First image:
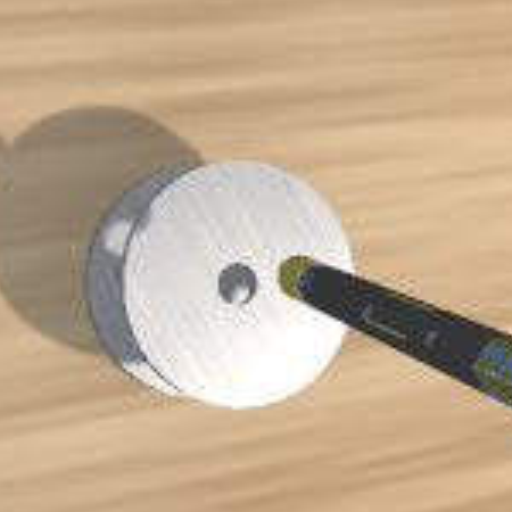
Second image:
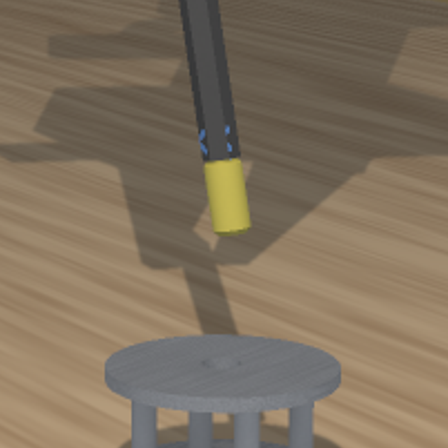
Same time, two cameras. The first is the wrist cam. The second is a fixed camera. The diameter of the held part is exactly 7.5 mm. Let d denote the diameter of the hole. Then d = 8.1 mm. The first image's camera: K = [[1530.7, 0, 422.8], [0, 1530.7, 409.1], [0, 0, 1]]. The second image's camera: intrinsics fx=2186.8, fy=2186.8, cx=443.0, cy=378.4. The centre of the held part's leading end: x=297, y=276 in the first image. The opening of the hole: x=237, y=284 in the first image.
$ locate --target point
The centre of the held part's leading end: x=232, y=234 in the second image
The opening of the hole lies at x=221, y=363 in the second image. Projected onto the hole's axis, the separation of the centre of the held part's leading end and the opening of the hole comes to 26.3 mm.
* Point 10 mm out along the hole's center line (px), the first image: x=257, y=285
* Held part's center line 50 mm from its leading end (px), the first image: x=379, y=312
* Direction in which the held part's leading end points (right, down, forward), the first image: [-0.31, -0.19, 0.93]
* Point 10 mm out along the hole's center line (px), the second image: x=221, y=314
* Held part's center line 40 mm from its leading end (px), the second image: x=202, y=29
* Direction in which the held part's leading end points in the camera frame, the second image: [0.13, 0.98, 0.17]
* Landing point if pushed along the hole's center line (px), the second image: x=231, y=363
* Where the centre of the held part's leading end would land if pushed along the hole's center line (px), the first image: x=240, y=274
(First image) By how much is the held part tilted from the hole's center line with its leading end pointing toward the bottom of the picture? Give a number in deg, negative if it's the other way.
-6
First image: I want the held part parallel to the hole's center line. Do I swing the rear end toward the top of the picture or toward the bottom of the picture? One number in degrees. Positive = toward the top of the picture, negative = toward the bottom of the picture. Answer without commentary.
6
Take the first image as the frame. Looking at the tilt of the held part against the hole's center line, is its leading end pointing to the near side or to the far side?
Far side
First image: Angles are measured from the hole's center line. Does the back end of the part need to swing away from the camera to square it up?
Yes
